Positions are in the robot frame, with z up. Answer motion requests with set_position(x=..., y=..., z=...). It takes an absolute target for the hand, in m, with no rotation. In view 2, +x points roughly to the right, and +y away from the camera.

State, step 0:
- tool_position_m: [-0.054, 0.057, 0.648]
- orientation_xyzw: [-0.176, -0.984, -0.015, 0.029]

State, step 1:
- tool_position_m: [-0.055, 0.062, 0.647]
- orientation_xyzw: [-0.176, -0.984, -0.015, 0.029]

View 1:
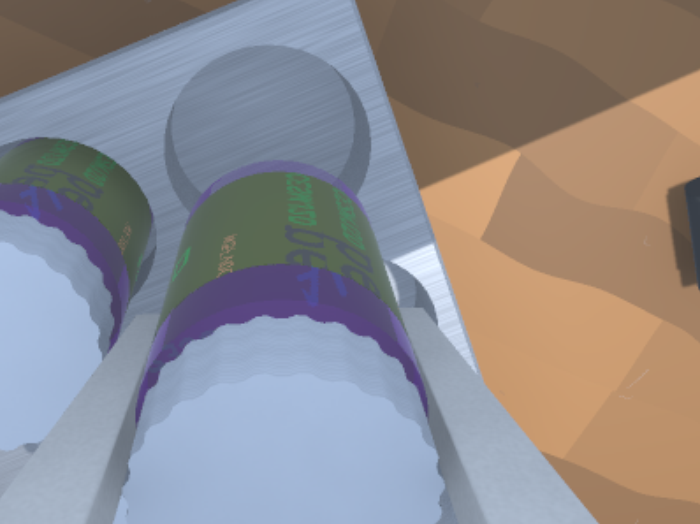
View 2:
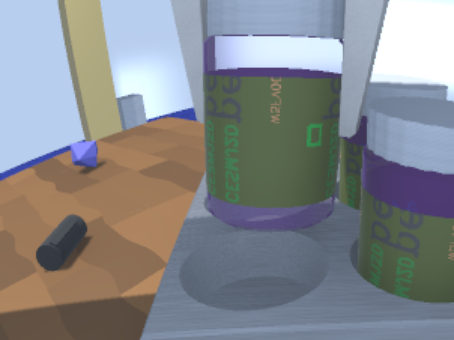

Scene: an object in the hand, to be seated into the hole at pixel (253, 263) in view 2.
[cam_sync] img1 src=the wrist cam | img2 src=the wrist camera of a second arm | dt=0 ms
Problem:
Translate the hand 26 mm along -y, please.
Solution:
set_position(x=-0.055, y=0.036, z=0.647)
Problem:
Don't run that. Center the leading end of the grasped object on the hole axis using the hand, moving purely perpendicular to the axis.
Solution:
set_position(x=-0.061, y=0.043, z=0.647)
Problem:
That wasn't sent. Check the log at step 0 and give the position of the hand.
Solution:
[-0.054, 0.057, 0.648]
